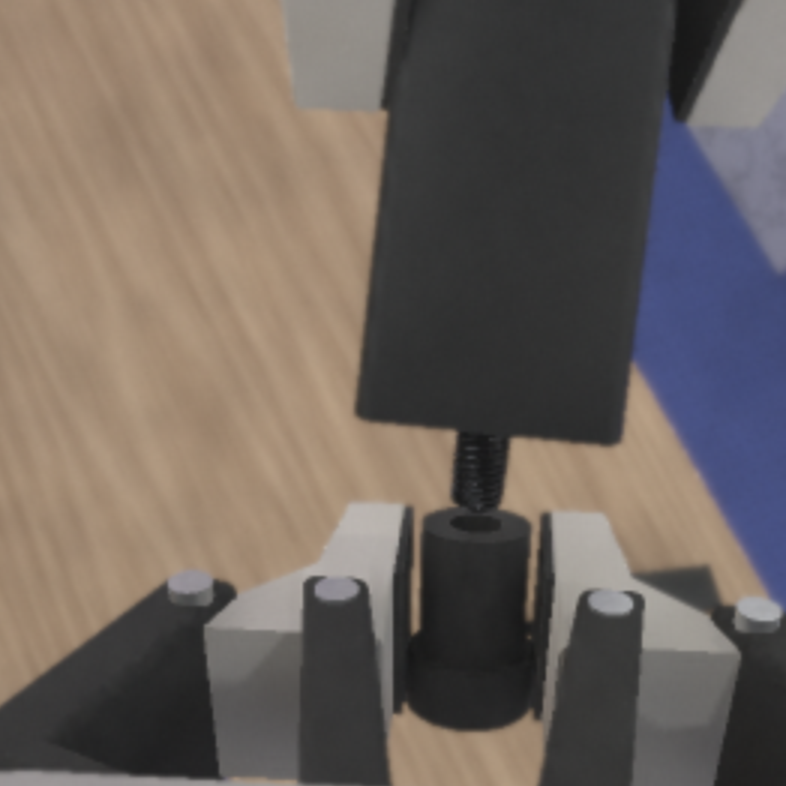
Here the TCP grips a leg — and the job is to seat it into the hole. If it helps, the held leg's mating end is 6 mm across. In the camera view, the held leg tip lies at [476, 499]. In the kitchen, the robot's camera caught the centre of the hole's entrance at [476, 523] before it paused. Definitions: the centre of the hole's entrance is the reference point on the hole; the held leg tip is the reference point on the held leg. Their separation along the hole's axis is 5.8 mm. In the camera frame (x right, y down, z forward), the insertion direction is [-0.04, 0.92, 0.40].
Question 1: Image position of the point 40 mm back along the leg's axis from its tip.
[522, 107]
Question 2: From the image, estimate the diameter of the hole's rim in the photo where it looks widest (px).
54 px
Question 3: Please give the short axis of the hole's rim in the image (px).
18 px
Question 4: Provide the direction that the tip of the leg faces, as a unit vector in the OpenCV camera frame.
[-0.09, 0.79, 0.61]
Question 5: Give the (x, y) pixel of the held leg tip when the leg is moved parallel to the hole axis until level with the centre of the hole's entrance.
[473, 549]
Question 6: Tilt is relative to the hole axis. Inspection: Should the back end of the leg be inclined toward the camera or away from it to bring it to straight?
The back end should be inclined 14° away from the camera.
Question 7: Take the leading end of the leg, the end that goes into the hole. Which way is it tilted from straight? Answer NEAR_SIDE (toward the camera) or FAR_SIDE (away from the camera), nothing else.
FAR_SIDE
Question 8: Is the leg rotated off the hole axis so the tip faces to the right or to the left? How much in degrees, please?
left, 3°
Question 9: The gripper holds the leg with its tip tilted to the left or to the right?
The tip is tilted to the left.
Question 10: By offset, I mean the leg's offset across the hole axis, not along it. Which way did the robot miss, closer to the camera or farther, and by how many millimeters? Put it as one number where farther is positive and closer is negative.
-9 mm
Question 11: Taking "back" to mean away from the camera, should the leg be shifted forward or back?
back
